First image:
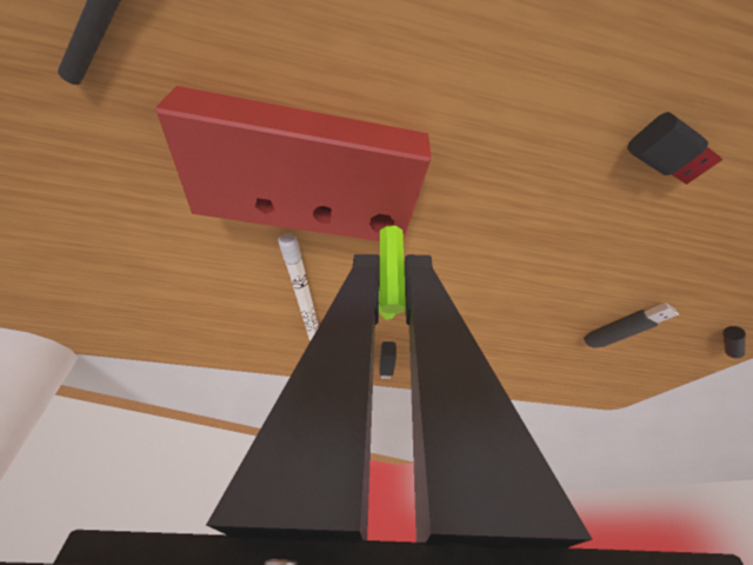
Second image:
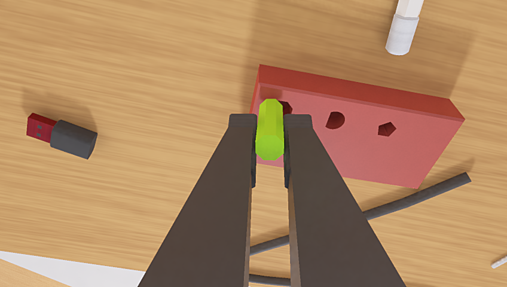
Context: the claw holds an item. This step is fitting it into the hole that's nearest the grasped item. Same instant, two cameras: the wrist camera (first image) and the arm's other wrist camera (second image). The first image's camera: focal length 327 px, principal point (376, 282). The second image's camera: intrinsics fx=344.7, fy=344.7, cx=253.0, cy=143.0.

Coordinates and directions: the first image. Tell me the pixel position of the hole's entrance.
(381, 223)
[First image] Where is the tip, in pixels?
(391, 233)
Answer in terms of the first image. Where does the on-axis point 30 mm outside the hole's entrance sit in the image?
(380, 282)
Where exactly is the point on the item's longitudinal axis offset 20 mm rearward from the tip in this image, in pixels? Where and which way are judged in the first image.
(392, 276)
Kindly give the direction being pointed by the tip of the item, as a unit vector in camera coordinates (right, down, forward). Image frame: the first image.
[0.00, -0.89, 0.45]
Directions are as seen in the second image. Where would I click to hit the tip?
(270, 109)
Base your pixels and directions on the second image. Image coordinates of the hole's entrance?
(280, 111)
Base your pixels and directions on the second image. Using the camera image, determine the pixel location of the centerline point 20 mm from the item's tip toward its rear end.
(270, 130)
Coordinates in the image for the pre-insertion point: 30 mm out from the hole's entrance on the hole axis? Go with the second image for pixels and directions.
(282, 159)
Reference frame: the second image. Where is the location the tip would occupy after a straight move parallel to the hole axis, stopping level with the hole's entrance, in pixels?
(270, 106)
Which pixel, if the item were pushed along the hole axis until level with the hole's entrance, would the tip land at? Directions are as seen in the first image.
(391, 228)
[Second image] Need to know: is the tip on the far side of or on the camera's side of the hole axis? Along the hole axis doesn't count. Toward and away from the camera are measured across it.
Camera's side
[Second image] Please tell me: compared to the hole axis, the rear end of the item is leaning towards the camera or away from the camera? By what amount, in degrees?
11° towards
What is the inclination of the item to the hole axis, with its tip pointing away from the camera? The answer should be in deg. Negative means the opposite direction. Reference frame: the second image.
11
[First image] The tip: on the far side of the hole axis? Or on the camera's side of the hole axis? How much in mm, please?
2 mm to the far side
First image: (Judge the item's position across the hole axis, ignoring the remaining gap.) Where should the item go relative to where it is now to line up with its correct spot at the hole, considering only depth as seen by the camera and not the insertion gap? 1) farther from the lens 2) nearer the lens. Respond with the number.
2
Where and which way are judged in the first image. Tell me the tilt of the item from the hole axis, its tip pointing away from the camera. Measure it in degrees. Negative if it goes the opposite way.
-11
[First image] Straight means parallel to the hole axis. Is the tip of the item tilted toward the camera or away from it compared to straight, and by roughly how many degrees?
Toward the camera, 11°
